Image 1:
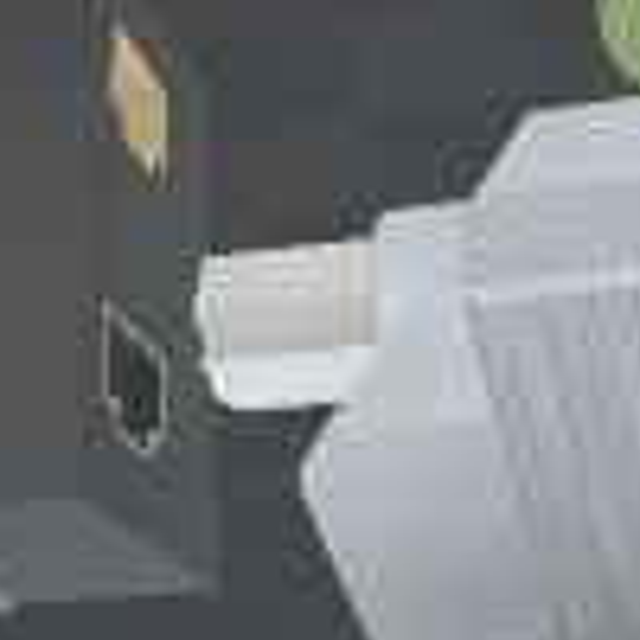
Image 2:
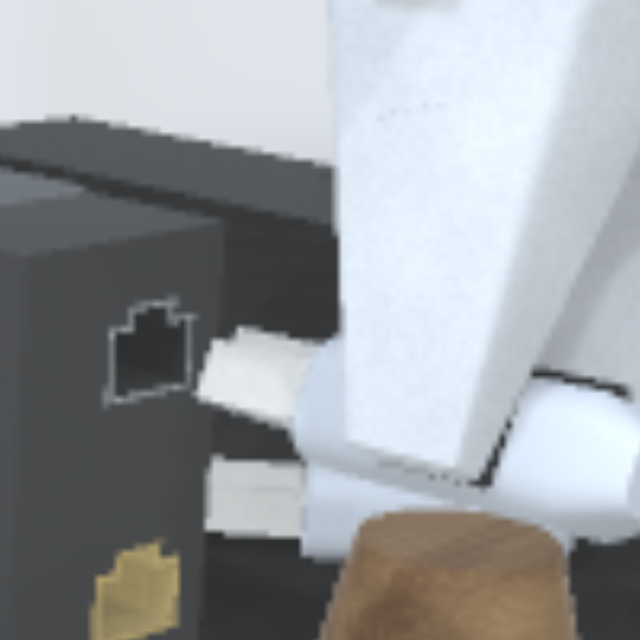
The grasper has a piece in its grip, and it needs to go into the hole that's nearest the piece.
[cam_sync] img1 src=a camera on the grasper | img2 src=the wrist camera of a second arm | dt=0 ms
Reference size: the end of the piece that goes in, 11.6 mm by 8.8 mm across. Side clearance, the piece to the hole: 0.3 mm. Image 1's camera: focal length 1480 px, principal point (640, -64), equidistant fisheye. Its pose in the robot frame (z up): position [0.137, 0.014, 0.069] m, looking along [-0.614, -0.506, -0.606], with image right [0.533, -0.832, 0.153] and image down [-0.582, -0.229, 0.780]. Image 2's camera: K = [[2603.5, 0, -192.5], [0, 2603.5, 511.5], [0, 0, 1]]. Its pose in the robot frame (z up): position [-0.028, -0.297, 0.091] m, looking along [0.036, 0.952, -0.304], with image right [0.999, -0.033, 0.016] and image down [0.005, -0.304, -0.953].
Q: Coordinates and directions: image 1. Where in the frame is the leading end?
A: (217, 335)
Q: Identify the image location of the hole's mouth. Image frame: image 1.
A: (134, 377)
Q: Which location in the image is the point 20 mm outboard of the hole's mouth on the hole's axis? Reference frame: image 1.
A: (356, 347)
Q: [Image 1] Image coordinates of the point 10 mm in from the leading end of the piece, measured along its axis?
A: (333, 323)
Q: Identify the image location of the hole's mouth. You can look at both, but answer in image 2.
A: (150, 358)
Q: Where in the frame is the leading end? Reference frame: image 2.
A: (235, 380)
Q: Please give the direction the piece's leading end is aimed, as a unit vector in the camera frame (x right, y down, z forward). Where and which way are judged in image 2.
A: [-0.63, -0.22, 0.75]
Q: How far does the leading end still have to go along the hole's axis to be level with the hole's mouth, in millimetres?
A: 9.2 mm
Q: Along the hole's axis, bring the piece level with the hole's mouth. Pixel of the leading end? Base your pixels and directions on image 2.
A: (173, 363)
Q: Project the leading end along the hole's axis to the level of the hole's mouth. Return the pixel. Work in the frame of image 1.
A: (116, 348)
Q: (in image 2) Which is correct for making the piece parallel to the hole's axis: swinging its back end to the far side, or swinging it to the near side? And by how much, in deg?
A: 2 deg to the far side
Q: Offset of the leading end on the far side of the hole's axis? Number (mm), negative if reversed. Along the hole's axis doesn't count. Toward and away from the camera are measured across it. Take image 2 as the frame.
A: 4.0
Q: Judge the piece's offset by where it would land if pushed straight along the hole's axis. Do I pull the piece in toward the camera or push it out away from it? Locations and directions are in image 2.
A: Pull it in toward the camera, 4.0 mm.
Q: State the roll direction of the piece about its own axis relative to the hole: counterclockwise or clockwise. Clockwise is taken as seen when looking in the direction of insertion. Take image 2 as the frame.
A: clockwise
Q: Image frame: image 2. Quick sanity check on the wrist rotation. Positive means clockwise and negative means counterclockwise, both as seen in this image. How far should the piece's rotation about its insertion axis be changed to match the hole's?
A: -23°
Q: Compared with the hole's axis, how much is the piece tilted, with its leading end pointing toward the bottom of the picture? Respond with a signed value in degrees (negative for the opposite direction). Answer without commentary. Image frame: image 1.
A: -2
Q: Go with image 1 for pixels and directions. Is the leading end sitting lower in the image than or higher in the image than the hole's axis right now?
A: higher
